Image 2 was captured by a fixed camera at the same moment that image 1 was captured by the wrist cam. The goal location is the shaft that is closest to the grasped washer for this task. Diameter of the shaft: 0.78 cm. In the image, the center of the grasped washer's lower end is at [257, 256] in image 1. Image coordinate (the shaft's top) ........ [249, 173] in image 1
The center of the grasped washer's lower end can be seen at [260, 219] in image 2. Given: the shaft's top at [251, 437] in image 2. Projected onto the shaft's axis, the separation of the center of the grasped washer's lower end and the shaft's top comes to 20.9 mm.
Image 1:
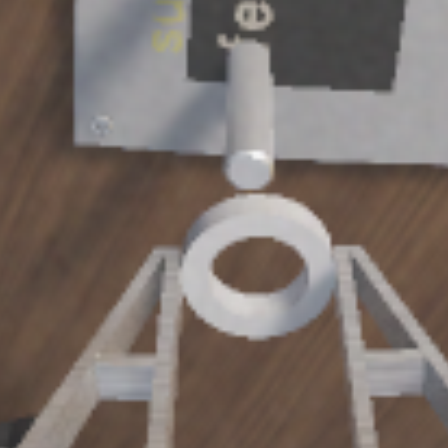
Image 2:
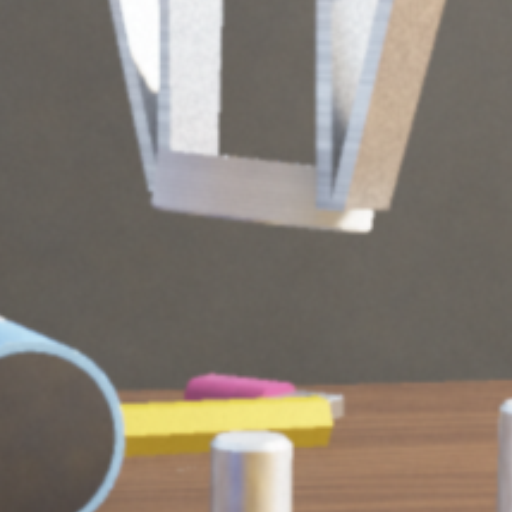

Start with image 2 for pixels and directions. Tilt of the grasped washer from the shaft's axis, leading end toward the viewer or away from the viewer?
toward
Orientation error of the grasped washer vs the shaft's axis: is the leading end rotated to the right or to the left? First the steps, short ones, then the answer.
Leading end at [260, 219]
10 mm back along its center line: [272, 113]
If it were straight, that would be at [262, 112]
The difference has a component of 10.4 px to the right
At about 10.73 px/mm, that's 10.4 / 10.73 = 1.0 mm
Its back end leans asin(1.0 / 10) = 6° that way, so its leading end points to the left
Answer: left
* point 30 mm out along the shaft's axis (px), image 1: [250, 298]
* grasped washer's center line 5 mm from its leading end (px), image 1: [258, 275]
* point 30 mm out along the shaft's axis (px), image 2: [255, 121]
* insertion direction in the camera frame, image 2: [-0.02, 0.99, 0.15]
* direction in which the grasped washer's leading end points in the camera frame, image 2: [-0.11, 0.99, 0.09]
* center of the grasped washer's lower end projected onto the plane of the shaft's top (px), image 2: [257, 439]
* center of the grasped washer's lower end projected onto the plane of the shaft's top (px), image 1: [256, 173]
